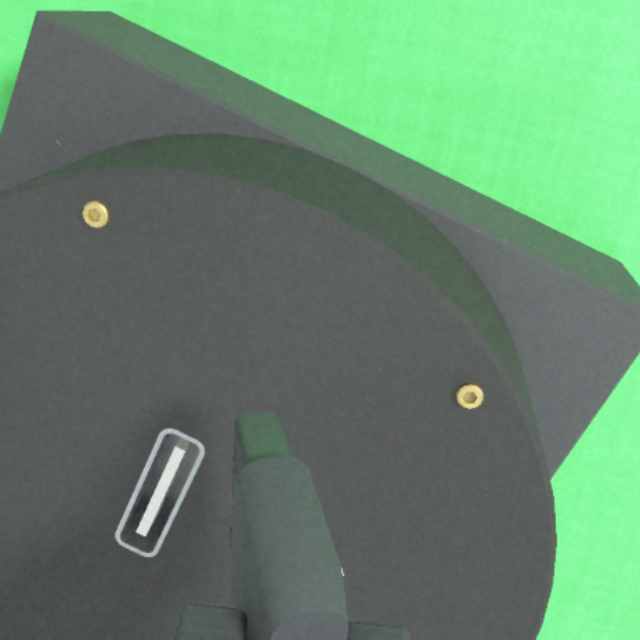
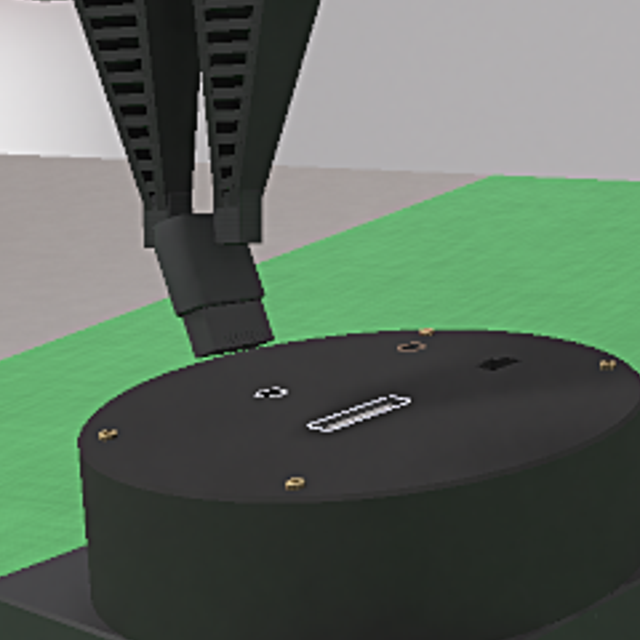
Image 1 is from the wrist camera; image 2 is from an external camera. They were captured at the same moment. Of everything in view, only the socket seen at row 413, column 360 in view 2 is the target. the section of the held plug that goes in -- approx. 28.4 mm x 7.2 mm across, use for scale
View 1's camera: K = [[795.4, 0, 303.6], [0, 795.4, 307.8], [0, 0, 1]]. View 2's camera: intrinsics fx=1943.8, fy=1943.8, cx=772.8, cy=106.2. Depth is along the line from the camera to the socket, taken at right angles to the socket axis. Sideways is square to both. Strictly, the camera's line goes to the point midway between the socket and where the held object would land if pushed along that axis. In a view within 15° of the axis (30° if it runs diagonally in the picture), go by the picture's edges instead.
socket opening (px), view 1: [158, 494]
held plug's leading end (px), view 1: [254, 482]
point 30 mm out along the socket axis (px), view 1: [100, 598]
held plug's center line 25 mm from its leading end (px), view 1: [285, 613]
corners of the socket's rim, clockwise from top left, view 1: [166, 430], [202, 447], [151, 555], [117, 539]
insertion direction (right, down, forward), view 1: [0.15, -0.34, 0.93]
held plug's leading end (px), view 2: [236, 349]
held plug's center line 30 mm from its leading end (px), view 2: [200, 239]
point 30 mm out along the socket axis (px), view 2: [353, 303]
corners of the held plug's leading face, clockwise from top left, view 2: [193, 360], [216, 350], [277, 339], [254, 348]
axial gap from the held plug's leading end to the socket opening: 22 mm
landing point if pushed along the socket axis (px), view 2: [242, 433]
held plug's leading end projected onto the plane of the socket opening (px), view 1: [279, 416]
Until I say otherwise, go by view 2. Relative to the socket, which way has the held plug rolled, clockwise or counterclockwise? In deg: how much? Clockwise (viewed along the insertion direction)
counterclockwise, 20.6°
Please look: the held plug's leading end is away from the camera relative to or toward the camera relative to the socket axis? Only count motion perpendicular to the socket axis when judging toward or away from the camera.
toward
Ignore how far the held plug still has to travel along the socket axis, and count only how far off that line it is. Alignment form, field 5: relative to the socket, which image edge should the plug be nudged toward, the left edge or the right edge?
Right edge
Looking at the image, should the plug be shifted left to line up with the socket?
No
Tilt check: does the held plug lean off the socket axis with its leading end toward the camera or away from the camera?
toward
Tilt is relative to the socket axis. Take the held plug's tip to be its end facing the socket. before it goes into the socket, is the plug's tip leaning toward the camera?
yes
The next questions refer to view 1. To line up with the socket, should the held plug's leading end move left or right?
left
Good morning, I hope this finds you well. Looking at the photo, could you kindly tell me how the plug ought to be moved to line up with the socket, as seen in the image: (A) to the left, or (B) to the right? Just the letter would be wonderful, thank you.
A
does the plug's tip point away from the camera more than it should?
no
